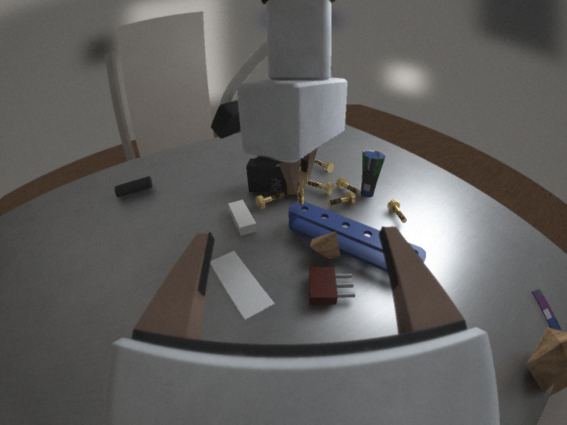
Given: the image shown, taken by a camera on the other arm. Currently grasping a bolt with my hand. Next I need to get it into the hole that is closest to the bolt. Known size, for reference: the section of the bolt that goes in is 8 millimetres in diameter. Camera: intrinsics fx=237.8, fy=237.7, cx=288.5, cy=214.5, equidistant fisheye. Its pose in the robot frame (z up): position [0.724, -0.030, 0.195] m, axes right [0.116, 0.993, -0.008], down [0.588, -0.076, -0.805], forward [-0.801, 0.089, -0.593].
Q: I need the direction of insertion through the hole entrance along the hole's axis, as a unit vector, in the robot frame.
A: [0.00, 0.00, -1.00]
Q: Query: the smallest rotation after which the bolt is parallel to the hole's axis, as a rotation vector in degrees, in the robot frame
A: [-4, -8, 0]
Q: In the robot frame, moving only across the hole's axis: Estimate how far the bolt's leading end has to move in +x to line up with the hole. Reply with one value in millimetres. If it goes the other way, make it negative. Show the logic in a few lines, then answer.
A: Move right ≈ 4.3 mm, along [0.18, 0.98, 0.00]
Move away from the camera ≈ 0.3 mm, along [-0.98, 0.18, 0.00]
x: 4.3 × 0.18 + 0.3 × -0.98 = 0.5 mm
So: 0.5
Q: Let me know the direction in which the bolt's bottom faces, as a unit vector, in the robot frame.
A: [-0.14, 0.07, -0.99]
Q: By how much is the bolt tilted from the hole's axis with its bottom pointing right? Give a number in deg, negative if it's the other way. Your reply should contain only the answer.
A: 3
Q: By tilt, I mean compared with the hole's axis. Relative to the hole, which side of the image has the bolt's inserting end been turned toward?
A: Right
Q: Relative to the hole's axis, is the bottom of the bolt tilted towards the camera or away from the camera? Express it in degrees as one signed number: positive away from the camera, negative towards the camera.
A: 9
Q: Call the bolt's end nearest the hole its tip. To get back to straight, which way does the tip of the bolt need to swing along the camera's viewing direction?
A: Toward the camera
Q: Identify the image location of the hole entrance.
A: (304, 208)
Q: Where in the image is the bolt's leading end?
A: (300, 203)
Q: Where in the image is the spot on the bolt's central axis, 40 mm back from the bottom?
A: (299, 176)
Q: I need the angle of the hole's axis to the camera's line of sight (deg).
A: 55°
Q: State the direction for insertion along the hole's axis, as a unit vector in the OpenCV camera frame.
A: [0.01, 0.81, 0.59]
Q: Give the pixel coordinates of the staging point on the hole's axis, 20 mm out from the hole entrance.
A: (304, 194)
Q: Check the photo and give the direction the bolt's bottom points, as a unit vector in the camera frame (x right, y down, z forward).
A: [0.06, 0.70, 0.71]
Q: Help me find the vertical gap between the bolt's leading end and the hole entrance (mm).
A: 7.9 mm
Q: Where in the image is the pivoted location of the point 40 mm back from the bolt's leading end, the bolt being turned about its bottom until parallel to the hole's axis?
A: (301, 173)
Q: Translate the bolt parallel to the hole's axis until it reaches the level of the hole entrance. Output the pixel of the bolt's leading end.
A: (300, 208)
